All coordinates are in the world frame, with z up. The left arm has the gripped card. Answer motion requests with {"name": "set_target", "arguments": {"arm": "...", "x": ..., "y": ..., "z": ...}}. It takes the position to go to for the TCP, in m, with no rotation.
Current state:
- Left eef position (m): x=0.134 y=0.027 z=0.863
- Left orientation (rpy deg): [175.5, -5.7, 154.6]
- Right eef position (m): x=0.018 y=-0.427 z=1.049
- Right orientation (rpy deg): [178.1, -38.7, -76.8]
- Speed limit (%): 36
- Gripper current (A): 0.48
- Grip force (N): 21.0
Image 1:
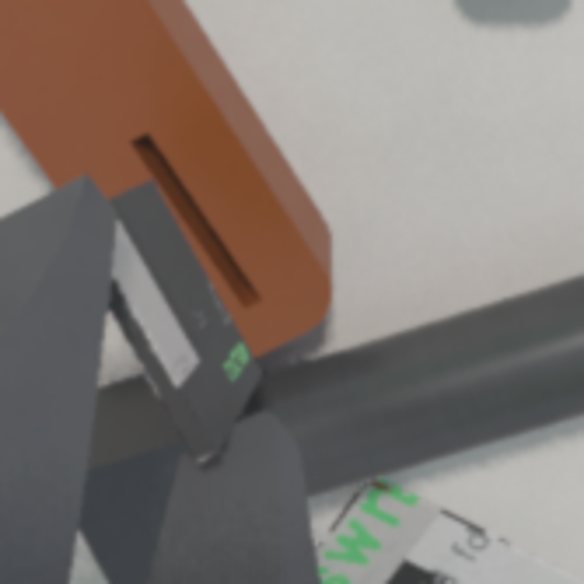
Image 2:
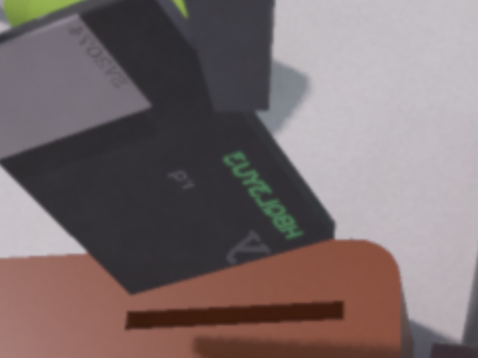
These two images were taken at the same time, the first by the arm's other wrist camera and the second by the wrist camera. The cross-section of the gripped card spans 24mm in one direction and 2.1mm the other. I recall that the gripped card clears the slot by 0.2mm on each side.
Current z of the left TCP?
0.863 m
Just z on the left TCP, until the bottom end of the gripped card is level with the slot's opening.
{"name": "set_target", "arguments": {"arm": "left", "x": 0.134, "y": 0.027, "z": 0.853}}
